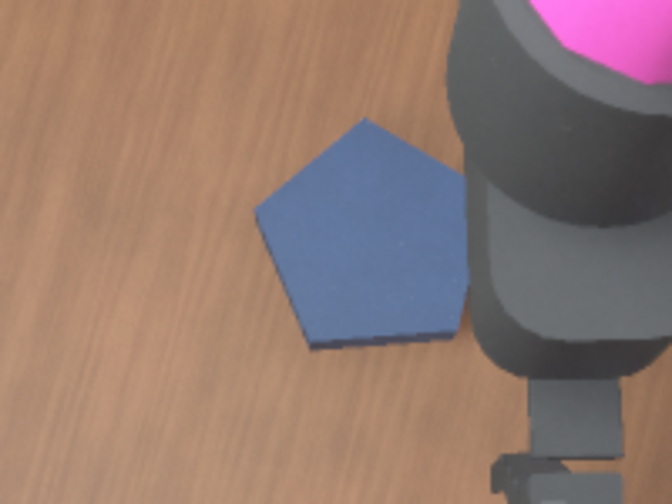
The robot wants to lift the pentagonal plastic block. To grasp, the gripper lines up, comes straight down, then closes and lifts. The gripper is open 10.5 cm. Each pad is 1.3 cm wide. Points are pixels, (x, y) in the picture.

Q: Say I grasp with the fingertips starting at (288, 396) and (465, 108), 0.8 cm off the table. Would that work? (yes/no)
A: yes
